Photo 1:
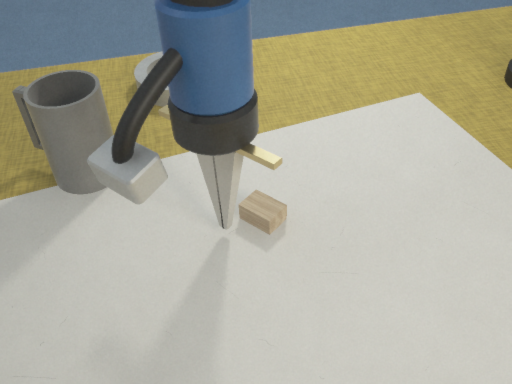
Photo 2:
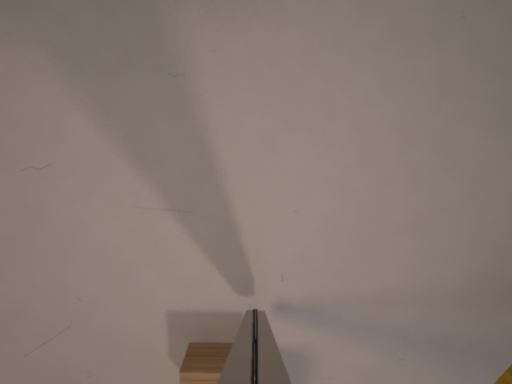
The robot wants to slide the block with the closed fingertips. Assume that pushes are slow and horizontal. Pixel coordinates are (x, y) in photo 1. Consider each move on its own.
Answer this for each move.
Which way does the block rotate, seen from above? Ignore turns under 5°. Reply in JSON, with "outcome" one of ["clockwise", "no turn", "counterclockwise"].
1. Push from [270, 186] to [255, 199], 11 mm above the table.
{"outcome": "counterclockwise"}
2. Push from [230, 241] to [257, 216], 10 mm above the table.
{"outcome": "no turn"}
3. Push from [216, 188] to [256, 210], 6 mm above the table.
{"outcome": "no turn"}
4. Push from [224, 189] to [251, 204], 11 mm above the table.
{"outcome": "no turn"}
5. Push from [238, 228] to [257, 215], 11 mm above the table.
{"outcome": "no turn"}
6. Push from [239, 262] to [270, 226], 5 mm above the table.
{"outcome": "counterclockwise"}
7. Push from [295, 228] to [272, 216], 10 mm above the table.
{"outcome": "no turn"}
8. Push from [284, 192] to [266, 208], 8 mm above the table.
{"outcome": "no turn"}
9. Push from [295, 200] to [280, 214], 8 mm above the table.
{"outcome": "clockwise"}
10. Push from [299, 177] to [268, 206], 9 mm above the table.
{"outcome": "no turn"}
